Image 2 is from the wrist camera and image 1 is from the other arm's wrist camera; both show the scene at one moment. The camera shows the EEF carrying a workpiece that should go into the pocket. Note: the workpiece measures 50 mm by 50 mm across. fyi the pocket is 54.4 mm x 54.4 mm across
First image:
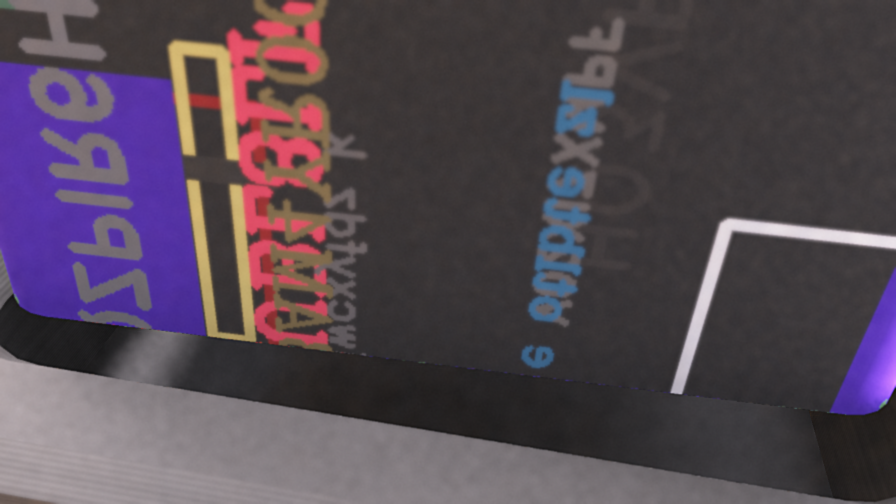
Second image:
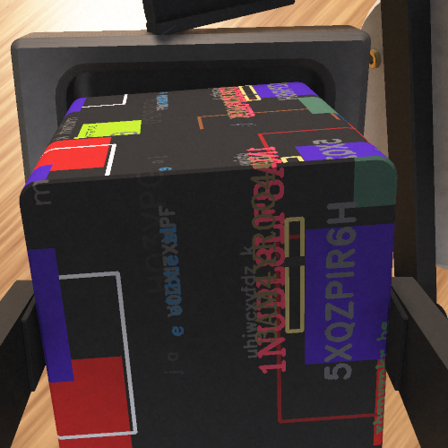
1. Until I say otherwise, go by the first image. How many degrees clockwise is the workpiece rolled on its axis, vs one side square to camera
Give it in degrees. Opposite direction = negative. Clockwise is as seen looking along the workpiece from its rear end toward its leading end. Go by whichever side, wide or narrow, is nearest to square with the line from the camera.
2.5
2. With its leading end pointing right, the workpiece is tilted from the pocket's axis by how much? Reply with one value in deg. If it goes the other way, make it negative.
0.7
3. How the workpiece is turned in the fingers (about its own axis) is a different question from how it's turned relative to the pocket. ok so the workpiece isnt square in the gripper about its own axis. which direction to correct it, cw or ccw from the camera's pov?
cw
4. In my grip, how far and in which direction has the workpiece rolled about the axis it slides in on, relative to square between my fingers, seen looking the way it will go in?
2.5° counterclockwise
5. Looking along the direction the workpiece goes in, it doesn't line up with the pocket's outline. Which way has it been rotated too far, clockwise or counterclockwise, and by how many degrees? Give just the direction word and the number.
counterclockwise 2.5
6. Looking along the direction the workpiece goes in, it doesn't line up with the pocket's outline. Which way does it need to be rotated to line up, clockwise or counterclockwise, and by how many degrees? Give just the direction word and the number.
clockwise 2.5
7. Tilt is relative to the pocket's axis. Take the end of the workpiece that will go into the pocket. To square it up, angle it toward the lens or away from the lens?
Toward the lens
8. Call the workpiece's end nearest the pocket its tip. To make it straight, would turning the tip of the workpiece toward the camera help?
Yes
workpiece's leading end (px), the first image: [474, 150]
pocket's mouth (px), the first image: [488, 167]
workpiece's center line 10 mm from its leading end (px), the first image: [485, 27]
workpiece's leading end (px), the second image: [196, 206]
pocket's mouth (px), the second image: [196, 199]
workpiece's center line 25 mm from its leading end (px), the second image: [202, 245]
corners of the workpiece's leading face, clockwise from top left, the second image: [68, 98], [310, 80], [309, 301], [96, 317]
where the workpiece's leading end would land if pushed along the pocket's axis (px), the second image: [196, 204]
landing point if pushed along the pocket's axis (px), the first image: [473, 165]
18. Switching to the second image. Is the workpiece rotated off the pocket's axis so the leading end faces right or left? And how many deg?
2.2 degrees left
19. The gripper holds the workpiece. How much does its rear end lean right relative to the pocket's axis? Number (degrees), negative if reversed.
2.2
